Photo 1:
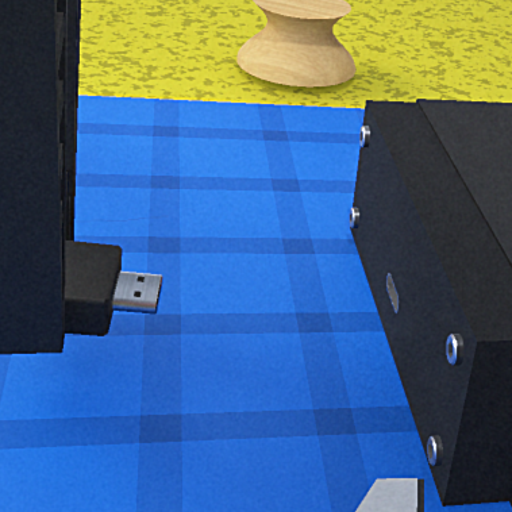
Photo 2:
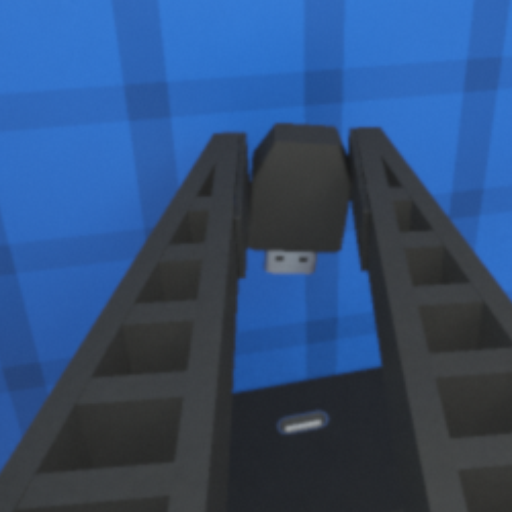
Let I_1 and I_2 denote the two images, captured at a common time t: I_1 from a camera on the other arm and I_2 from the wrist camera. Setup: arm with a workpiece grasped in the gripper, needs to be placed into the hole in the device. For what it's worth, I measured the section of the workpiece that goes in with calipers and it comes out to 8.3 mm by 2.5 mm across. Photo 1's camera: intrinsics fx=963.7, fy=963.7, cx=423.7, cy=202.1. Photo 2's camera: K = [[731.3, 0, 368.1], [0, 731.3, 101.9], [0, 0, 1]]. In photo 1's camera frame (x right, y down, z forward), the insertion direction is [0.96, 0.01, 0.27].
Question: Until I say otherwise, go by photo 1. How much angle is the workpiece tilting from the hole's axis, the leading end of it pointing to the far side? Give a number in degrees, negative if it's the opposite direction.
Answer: -4

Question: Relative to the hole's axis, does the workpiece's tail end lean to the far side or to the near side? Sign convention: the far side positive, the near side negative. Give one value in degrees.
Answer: +4

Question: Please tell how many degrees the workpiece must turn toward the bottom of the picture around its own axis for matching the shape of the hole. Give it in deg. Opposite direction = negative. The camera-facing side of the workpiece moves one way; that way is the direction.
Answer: -7

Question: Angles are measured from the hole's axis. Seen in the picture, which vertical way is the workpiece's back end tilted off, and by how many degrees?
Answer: Up, 6°
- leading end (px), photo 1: (160, 294)
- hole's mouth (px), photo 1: (392, 292)
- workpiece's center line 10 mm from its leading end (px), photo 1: (95, 288)
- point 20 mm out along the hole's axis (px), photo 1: (277, 294)
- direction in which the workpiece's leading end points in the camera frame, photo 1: [0.97, 0.11, 0.20]
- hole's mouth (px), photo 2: (303, 422)
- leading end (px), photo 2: (289, 268)
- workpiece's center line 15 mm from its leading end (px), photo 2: (298, 194)
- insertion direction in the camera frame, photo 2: [-0.02, 0.87, 0.49]
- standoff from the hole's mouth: 39.2 mm
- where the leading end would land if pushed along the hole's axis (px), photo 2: (295, 430)
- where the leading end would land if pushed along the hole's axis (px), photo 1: (395, 291)

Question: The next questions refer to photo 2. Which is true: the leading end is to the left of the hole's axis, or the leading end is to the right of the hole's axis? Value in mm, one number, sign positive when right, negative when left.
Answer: -1.4

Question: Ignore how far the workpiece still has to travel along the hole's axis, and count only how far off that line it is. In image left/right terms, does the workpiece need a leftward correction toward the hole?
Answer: No
